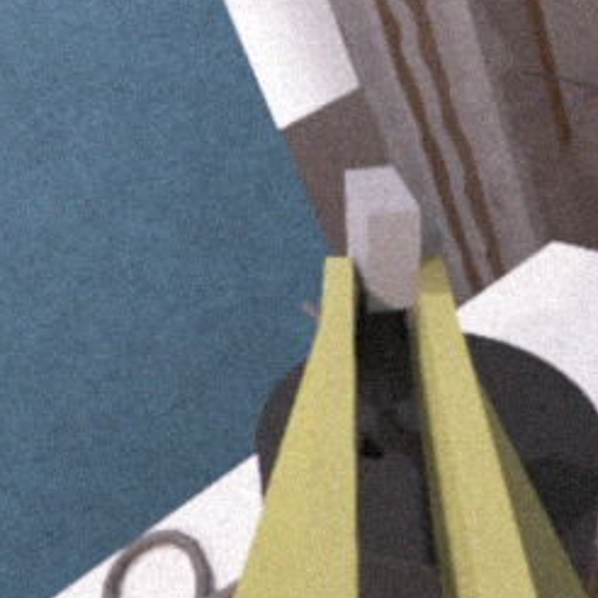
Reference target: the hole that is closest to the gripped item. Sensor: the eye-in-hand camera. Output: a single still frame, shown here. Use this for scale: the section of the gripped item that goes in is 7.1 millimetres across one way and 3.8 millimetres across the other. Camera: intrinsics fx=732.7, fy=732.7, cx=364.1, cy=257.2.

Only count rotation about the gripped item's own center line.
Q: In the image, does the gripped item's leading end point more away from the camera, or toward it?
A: Away
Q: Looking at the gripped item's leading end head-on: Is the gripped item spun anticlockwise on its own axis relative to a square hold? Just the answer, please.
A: No
